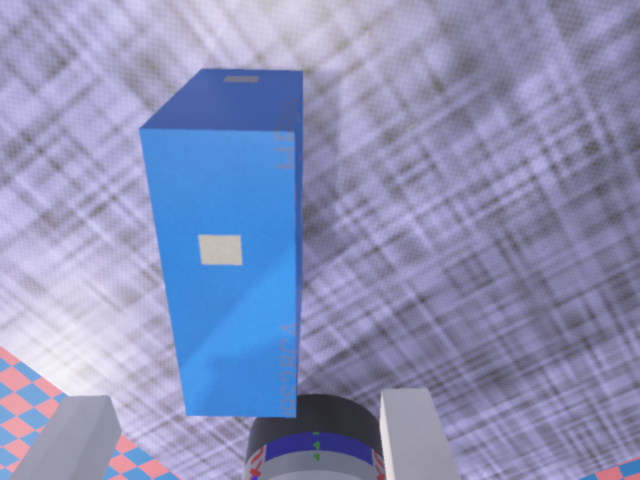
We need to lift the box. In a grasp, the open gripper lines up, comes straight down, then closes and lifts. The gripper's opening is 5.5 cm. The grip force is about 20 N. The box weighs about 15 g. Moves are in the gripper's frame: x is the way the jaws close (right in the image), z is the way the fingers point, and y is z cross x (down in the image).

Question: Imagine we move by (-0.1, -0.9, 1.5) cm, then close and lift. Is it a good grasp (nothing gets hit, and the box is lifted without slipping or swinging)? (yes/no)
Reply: yes
